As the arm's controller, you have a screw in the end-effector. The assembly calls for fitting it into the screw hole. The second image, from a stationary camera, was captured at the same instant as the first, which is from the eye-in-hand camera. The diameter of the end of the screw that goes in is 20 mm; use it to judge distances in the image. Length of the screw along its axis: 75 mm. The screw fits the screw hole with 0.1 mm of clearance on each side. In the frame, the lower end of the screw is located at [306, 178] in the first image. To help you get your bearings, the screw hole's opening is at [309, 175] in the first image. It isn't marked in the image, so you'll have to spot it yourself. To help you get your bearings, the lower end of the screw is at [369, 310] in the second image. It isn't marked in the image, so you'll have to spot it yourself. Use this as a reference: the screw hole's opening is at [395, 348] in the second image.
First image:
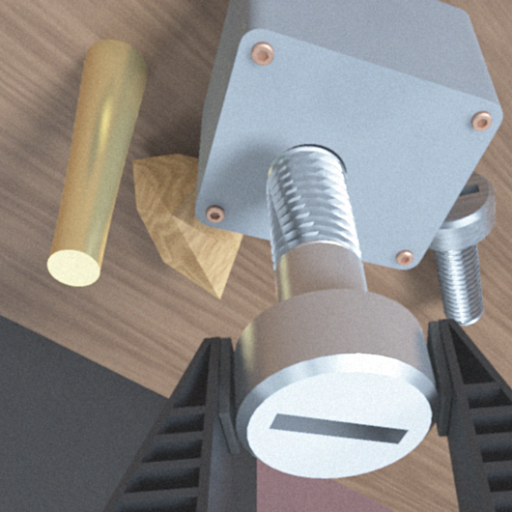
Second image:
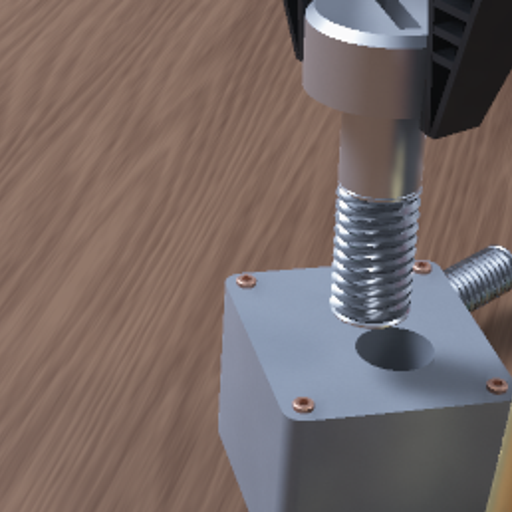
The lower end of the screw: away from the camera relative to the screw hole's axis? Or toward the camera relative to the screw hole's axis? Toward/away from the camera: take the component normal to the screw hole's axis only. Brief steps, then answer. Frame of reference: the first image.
The first image: tip at [306, 178], screw hole at [309, 175]
The second image: tip at [369, 310], screw hole at [395, 348]
Let g be the gap along the axis, d the offset away from the first image's camera, and s the offset to the right in the first image
s ≈ -0.9 mm
In the first image it looks 0.6 mm out along the axis: 0.6 g + 0.8 d = 0.6
In the second image it looks 8.5 mm out along the axis: 0.84 g + 0.37 d + 0.39 s = 8.5
Solving: g = 15.2 mm, d = -10.7 mm
Final answer: toward

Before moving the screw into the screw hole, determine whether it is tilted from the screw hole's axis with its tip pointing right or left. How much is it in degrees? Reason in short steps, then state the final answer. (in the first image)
Tip at [306, 178]
50 mm back along its center line: [326, 328]
If it were straight, that would be at [315, 330]
The difference has a component of 10.8 px right
At about 4.89 px/mm, that's 10.8 / 4.89 = 2.2 mm
Its tail end leans asin(2.2 / 50) = 3° that way, so its tip points left
Final answer: left, 3 deg

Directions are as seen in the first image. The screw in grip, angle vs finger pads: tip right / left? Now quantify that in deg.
left, 3 deg

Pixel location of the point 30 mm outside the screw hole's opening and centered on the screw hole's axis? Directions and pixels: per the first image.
[314, 252]

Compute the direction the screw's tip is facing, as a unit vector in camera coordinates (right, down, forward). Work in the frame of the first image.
[-0.13, -0.77, 0.62]

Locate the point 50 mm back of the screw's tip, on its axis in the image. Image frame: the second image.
[384, 116]

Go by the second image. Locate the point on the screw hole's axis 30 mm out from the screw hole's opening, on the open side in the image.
[408, 244]

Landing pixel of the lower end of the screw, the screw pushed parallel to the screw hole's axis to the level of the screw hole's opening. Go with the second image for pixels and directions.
[363, 362]

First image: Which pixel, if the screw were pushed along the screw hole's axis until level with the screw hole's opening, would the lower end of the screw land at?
[303, 141]

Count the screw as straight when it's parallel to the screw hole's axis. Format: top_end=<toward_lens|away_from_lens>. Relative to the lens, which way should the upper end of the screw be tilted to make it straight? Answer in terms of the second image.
top_end=toward_lens

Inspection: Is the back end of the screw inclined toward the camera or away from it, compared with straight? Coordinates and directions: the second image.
The back end is inclined 2° away from the camera.
